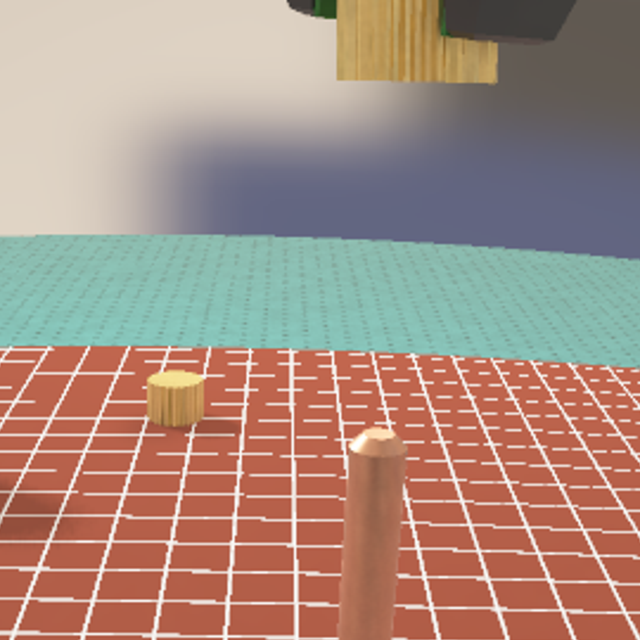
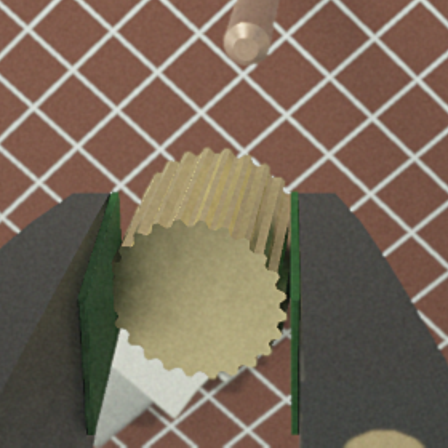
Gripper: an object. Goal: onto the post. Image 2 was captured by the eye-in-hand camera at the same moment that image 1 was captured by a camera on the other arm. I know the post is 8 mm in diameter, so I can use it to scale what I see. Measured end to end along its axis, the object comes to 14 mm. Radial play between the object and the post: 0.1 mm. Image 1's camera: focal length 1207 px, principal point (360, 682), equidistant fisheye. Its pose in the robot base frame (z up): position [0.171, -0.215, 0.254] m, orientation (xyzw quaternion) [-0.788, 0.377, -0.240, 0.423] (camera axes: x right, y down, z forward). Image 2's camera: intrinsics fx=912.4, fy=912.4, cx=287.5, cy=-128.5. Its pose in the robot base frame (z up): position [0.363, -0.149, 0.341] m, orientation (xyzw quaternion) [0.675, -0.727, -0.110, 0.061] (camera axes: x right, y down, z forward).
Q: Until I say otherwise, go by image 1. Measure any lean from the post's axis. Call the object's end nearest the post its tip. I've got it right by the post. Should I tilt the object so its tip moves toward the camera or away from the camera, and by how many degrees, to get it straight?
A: Tip away from the camera, 2.6°
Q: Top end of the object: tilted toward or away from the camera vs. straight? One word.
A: away
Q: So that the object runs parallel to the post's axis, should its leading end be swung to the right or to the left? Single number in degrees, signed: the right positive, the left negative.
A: -3.1
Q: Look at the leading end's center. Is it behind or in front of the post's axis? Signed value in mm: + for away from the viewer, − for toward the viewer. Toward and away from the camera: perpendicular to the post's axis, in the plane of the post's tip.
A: -1.4
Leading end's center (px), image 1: (416, 80)
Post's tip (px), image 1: (379, 433)
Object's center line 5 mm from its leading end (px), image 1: (417, 41)
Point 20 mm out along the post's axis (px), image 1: (389, 290)
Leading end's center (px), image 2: (221, 220)
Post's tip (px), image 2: (245, 48)
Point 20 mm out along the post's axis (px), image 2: (231, 106)
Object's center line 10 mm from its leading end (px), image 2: (203, 276)
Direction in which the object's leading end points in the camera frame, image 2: [0.13, -0.24, 0.96]
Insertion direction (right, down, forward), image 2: [0.06, -0.24, 0.97]
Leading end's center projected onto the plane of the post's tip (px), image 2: (258, 49)
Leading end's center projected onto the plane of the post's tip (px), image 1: (390, 437)
